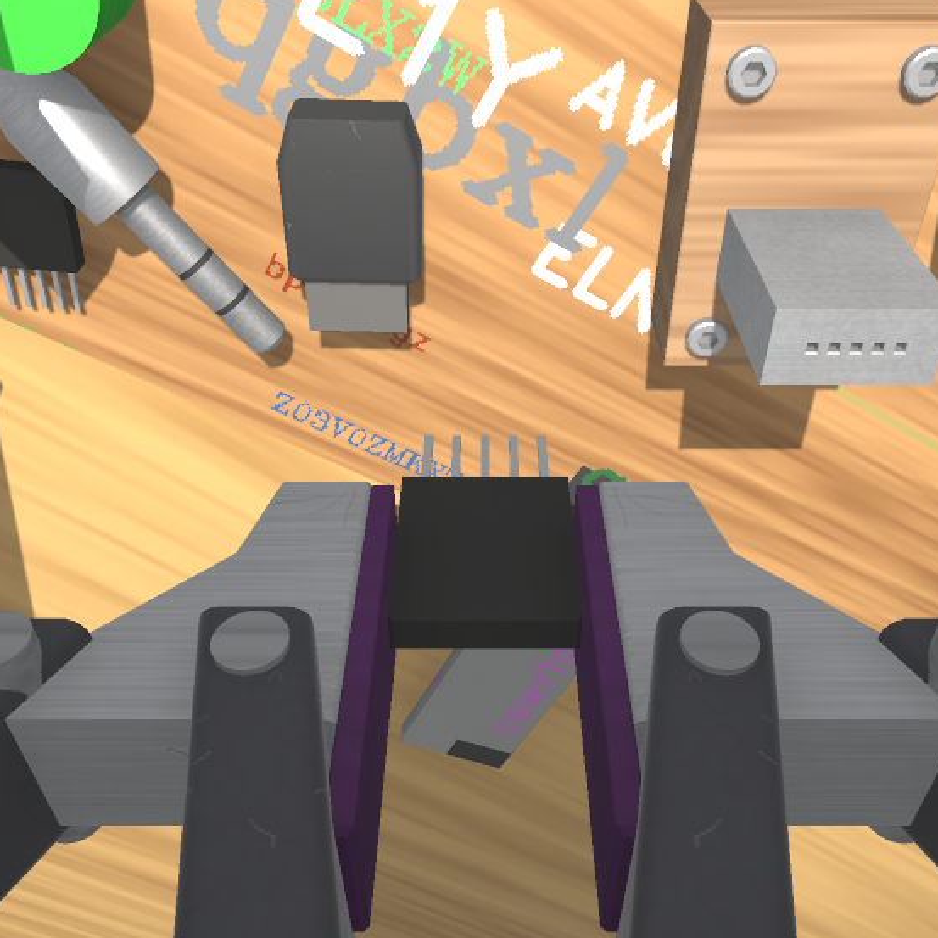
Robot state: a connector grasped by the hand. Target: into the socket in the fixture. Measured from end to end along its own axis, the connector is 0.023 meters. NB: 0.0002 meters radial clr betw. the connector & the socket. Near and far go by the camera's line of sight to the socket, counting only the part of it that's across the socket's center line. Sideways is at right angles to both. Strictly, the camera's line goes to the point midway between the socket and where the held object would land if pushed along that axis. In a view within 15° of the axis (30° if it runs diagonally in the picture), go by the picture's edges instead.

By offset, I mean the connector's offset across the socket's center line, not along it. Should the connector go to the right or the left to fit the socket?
It should go to the right.
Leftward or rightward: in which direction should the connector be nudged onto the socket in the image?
Rightward
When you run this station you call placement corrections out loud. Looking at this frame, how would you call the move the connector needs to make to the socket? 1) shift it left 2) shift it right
2
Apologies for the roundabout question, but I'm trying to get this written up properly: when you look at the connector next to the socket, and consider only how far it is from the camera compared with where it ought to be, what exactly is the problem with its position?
It's too close to the camera
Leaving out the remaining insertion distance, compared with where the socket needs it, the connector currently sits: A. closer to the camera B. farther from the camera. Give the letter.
A
